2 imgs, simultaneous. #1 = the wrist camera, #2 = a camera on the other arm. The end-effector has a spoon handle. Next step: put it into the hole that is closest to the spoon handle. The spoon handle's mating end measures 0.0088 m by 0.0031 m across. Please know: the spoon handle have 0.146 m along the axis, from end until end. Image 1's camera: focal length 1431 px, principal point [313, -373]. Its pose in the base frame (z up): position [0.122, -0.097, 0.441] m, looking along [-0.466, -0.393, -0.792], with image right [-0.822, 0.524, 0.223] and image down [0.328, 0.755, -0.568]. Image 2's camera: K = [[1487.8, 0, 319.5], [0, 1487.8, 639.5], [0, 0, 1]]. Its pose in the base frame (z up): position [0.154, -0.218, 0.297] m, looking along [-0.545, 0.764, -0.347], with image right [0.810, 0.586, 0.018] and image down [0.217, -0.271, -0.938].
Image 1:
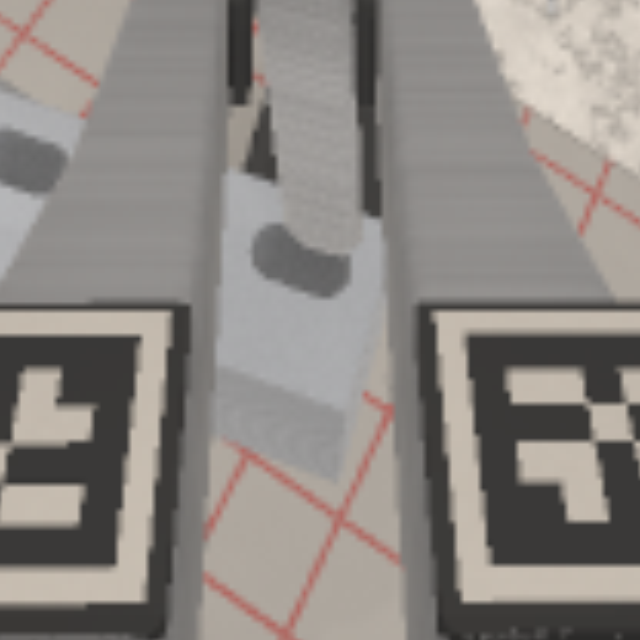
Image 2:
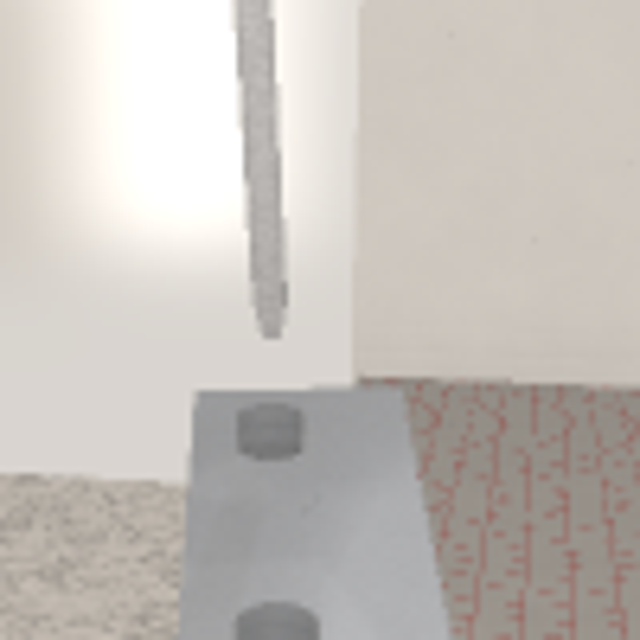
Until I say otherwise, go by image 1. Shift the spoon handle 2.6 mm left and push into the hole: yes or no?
No. Swing the spoon handle's back end 3° right and 3° closer to the camera, pivoting on its leading end. Then make that move, and push it straight in.
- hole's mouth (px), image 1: [301, 260]
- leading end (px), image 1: [324, 243]
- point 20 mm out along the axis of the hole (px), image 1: [300, 197]
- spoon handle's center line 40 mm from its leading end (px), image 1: [309, 68]
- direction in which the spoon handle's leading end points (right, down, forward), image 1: [0.04, 0.70, 0.71]
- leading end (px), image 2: [271, 327]
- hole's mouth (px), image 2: [270, 430]
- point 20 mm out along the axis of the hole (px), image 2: [267, 220]
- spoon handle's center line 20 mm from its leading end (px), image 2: [259, 108]
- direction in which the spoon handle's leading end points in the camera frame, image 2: [0.03, 0.79, 0.61]
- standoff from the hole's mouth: 9.1 mm
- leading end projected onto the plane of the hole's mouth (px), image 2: [272, 417]
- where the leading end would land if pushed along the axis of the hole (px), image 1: [323, 270]
